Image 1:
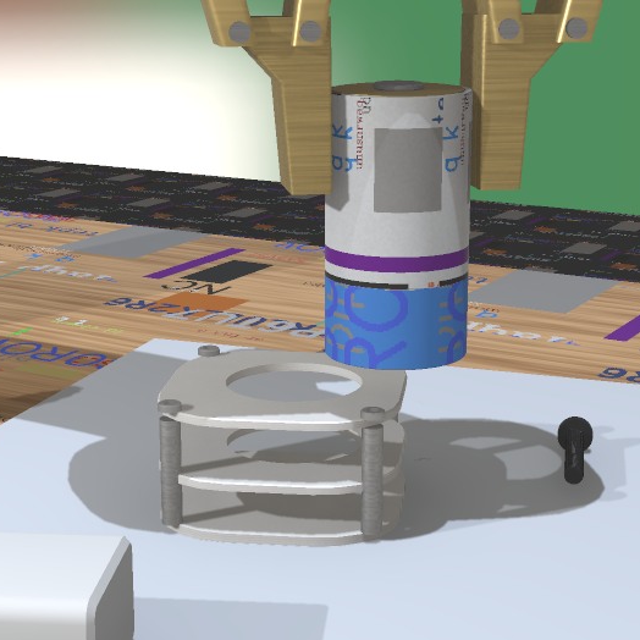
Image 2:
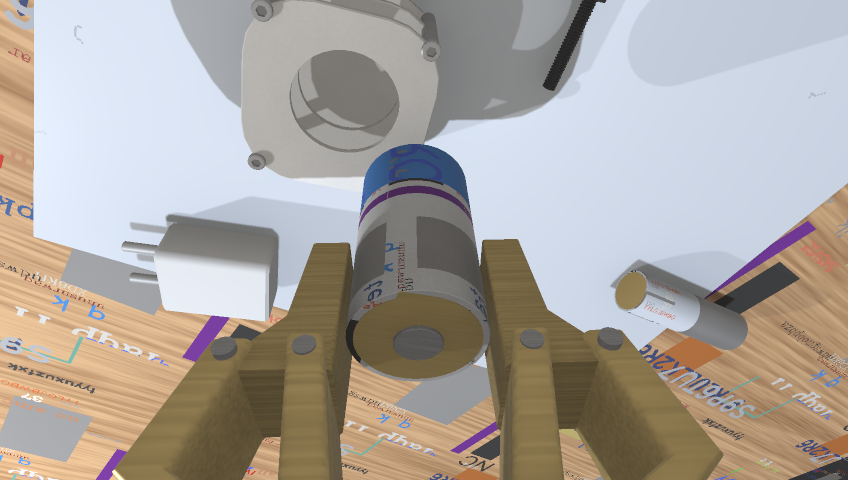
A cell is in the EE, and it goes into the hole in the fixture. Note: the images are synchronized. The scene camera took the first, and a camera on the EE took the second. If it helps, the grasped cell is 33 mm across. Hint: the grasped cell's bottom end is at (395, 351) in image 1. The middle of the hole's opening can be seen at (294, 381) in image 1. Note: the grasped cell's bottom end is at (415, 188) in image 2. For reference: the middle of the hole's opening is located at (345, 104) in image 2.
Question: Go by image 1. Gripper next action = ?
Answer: Shift the cell 24.3 mm left and 19.7 mm farther from the camera. Then push it straight in.
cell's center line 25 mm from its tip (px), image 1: (396, 246)
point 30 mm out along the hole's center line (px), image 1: (293, 262)
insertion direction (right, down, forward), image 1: [0.00, 0.97, 0.25]
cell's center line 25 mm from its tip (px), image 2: (416, 238)
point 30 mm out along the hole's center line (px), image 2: (334, 154)
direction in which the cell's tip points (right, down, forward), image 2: [-0.03, -0.65, 0.76]
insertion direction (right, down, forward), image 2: [-0.03, -0.65, 0.76]
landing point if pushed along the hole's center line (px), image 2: (414, 166)
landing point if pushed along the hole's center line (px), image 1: (394, 405)
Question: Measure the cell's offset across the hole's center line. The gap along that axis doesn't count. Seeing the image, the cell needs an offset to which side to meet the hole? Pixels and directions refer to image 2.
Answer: The left
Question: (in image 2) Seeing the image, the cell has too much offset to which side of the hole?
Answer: The right
